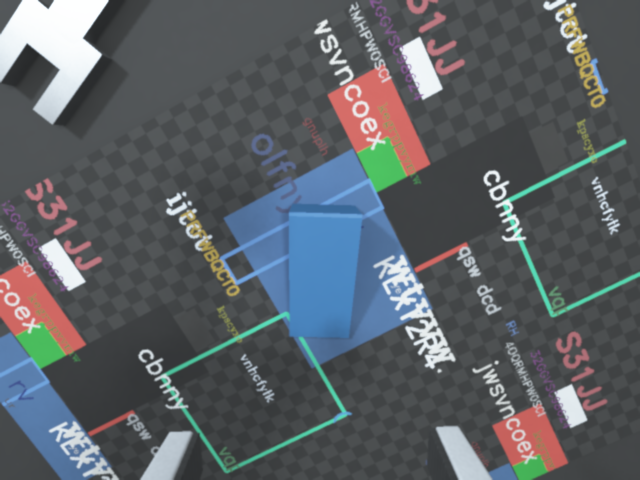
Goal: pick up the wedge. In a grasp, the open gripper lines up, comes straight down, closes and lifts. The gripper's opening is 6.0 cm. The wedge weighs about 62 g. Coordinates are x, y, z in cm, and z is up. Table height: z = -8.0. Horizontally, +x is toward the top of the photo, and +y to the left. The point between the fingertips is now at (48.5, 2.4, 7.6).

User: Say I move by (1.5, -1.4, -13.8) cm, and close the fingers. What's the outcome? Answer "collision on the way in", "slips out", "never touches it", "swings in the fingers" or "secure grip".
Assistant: secure grip
